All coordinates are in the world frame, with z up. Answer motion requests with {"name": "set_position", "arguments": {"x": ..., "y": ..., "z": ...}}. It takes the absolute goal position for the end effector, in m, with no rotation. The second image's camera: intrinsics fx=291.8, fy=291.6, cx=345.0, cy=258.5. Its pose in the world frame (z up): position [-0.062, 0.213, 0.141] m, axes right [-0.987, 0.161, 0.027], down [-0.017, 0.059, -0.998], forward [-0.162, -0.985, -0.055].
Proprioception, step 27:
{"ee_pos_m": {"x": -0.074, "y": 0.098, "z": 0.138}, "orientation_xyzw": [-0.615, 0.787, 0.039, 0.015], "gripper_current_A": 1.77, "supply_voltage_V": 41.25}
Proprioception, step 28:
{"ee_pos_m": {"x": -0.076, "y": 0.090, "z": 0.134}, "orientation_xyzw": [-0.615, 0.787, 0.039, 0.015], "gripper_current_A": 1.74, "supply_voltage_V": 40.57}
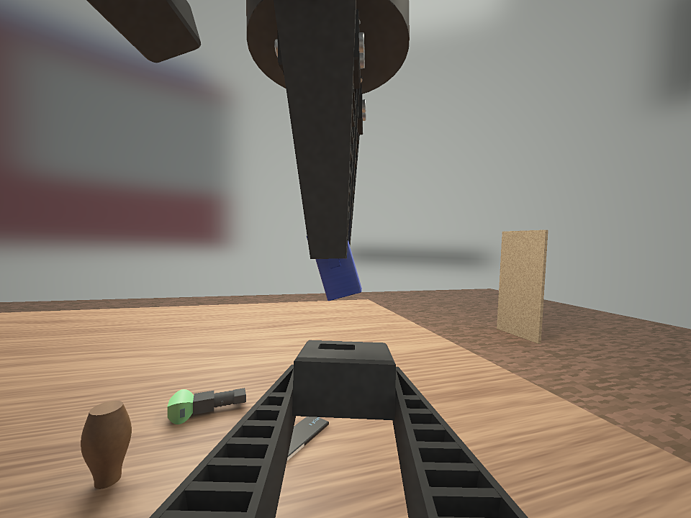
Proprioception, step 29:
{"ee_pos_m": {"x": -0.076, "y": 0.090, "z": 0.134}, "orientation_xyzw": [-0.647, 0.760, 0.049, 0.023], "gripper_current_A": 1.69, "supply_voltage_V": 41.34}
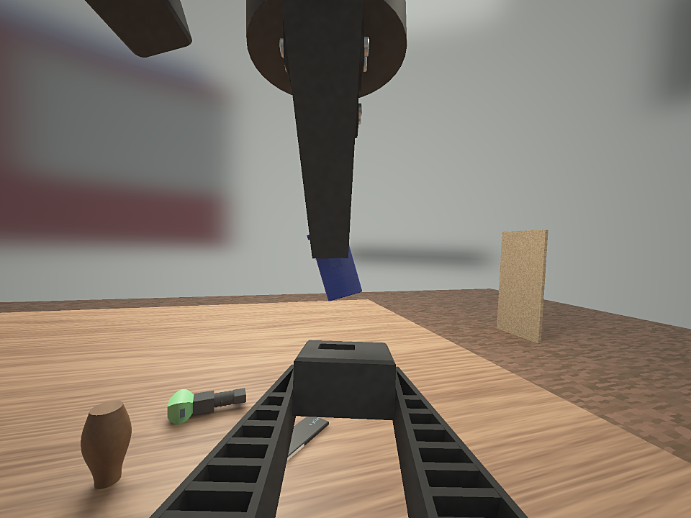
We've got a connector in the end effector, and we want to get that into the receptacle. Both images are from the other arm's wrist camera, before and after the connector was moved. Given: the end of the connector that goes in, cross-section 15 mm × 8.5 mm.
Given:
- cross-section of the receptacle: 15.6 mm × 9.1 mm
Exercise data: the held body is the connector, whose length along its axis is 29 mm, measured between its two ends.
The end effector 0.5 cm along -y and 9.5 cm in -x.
{"name": "set_position", "arguments": {"x": -0.171, "y": 0.085, "z": 0.134}}

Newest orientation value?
[-0.647, 0.760, 0.049, 0.023]
